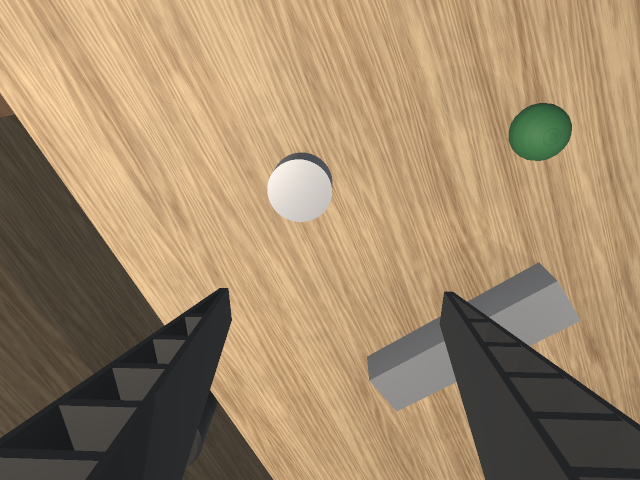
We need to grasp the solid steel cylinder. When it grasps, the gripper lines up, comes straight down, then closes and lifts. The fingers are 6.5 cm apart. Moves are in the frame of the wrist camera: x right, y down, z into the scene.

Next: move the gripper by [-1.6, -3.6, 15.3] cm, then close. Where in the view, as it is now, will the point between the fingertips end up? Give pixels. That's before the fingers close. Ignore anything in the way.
[302, 217]

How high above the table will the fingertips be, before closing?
1.2 cm

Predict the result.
It slips out as the fingers close.

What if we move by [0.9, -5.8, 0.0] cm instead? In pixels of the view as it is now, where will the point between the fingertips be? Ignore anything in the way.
[363, 117]

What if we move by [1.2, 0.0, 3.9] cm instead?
[360, 290]
